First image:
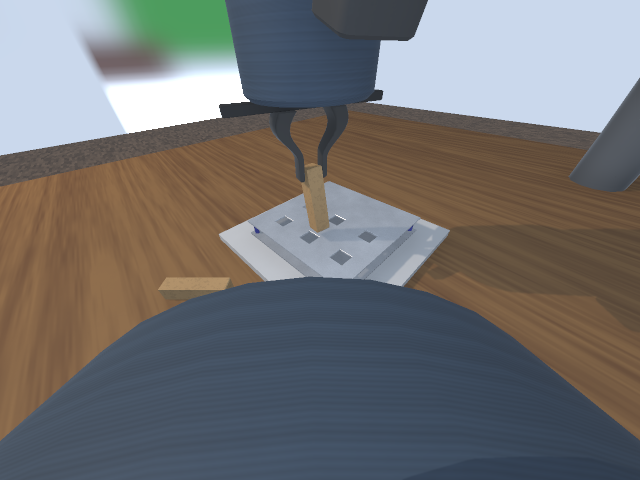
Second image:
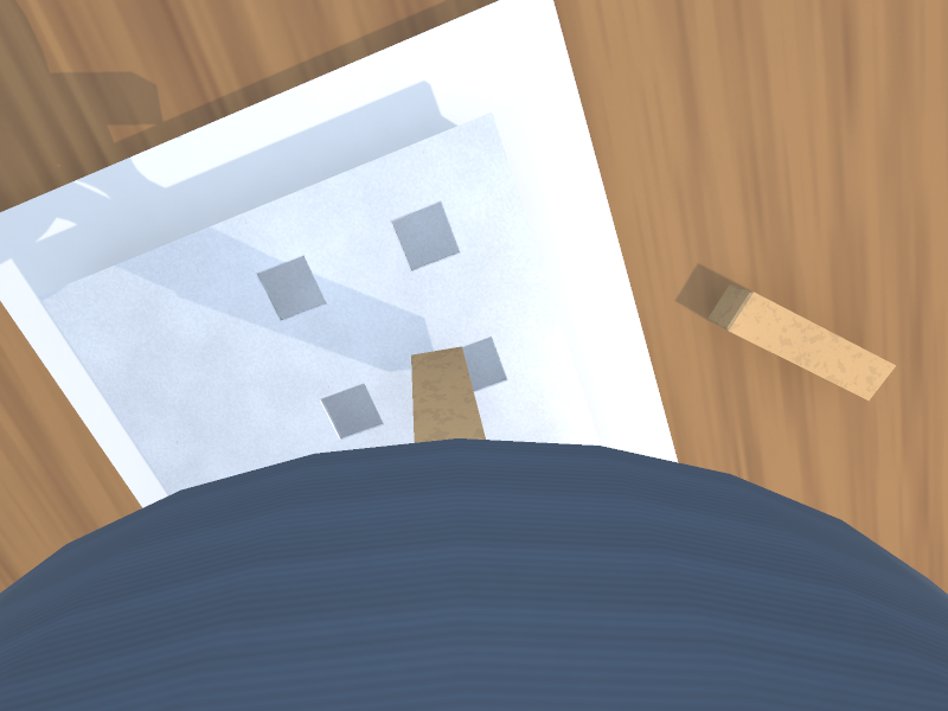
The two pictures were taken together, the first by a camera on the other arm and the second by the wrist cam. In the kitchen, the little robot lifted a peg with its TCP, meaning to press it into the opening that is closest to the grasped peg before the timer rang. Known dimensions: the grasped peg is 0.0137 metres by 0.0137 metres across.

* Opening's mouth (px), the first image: (309, 237)
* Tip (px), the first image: (319, 227)
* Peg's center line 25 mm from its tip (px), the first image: (315, 204)
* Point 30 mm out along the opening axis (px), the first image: (308, 210)
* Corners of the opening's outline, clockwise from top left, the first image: (299, 237), (309, 230), (319, 236), (309, 243)
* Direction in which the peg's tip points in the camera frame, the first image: [0.15, 0.80, 0.58]
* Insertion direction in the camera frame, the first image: [0.03, 0.76, 0.65]
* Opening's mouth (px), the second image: (476, 367)
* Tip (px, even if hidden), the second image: (440, 372)
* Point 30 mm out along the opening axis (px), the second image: (482, 409)
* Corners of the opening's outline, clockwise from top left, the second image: (445, 354), (490, 337), (506, 379), (462, 395)
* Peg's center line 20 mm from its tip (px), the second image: (446, 410)
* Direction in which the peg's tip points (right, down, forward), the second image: [-0.11, -0.43, 0.90]
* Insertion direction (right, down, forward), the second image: [-0.03, -0.32, 0.95]
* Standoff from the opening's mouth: 9.3 mm
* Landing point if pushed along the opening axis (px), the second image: (441, 361)
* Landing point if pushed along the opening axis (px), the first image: (319, 235)
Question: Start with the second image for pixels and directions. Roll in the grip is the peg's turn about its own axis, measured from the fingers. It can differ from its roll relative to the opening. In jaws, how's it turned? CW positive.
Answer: -7°
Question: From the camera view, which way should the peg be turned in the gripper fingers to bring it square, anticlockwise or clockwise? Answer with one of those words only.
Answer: clockwise
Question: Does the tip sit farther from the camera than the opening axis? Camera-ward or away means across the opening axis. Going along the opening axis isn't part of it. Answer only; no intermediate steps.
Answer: No
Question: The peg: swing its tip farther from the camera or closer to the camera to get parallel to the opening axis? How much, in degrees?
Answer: 7 deg farther
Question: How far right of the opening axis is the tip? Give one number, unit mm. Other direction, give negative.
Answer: -10.2
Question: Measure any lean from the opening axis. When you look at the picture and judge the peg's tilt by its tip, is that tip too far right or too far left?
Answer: The tip is too far left.
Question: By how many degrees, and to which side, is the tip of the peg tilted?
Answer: 5° to the left
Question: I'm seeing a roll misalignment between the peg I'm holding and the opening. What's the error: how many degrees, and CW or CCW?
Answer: 12° CW
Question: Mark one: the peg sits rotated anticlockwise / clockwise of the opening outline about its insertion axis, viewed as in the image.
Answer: clockwise
